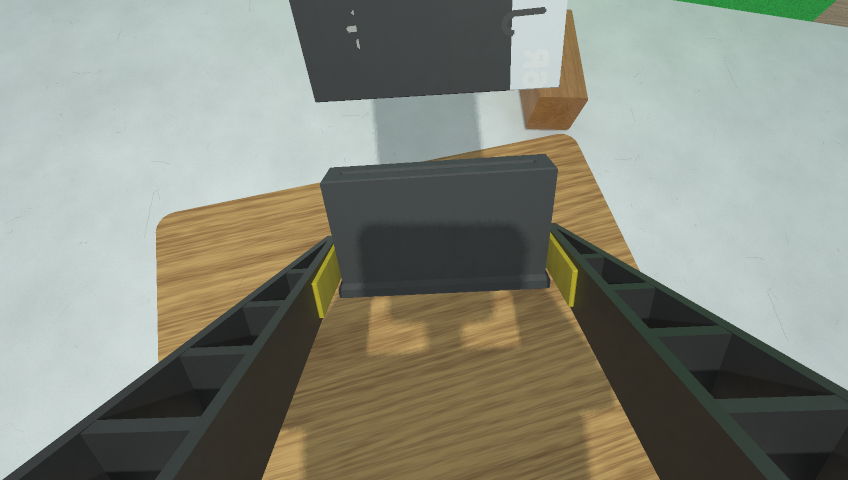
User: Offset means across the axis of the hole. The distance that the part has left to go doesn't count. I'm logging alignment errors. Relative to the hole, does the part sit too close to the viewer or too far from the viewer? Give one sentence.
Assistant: It sits too close to the viewer.
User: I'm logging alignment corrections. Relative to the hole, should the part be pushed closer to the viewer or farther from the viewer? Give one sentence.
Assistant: It should be pushed farther from the viewer.
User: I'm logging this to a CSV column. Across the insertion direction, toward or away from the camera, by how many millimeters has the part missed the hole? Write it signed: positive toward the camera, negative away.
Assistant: 15
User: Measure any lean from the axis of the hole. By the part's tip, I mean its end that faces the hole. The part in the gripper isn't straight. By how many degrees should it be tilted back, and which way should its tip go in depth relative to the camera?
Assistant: 3°, tip toward the camera
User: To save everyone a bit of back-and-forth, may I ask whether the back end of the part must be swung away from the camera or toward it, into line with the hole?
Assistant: Away
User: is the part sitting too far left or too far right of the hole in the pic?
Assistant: too far left
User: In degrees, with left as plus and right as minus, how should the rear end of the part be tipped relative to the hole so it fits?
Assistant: -2°
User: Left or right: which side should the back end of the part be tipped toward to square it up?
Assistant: Right
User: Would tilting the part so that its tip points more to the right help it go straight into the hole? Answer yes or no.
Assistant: no
